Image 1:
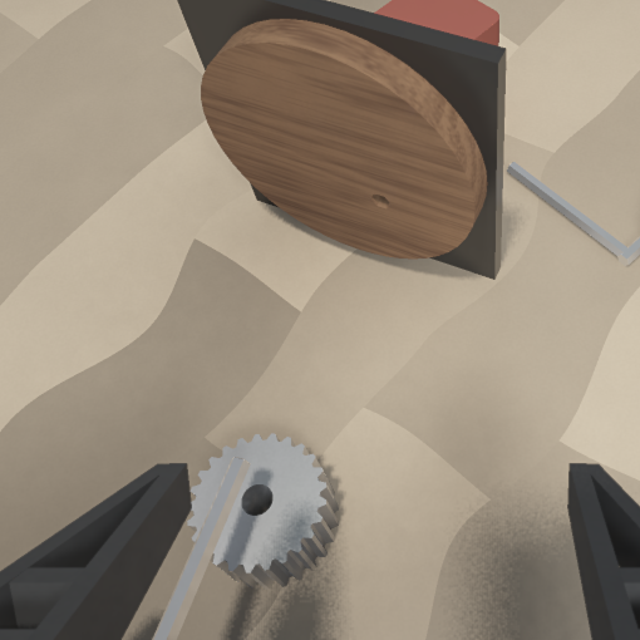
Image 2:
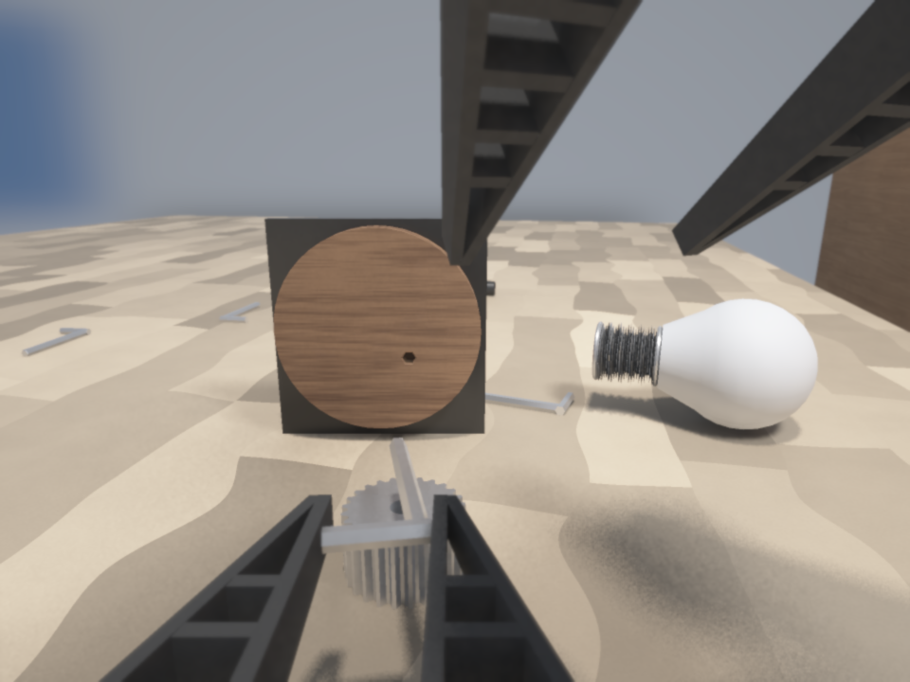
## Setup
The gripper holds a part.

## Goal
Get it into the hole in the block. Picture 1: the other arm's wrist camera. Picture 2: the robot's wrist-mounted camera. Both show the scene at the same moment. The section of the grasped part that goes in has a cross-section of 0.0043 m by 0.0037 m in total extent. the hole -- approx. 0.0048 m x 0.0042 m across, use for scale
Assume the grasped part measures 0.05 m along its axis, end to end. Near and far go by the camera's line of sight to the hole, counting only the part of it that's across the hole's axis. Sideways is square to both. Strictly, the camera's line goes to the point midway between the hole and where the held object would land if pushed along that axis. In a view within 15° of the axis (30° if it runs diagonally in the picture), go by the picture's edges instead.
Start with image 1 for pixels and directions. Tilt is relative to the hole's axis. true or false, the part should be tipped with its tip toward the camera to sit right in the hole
true

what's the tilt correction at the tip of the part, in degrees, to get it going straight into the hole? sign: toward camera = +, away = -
+10°

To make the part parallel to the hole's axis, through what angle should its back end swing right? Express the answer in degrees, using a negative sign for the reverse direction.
-6
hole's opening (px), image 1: [380, 201]
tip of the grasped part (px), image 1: [241, 461]
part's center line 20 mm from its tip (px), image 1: [201, 554]
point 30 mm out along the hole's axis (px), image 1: [325, 295]
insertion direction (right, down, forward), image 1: [0.38, -0.78, 0.49]
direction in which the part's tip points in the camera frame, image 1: [0.21, -0.76, 0.62]
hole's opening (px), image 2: [408, 358]
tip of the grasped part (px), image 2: [397, 444]
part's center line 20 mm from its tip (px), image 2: [405, 474]
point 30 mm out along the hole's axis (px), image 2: [402, 386]
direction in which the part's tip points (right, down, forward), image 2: [-0.17, -0.16, 0.97]
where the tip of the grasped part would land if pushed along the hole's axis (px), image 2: [415, 358]
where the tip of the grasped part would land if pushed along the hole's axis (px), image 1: [389, 204]

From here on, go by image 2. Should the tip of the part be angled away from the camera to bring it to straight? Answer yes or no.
no

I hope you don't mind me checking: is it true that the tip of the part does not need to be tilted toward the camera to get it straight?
No
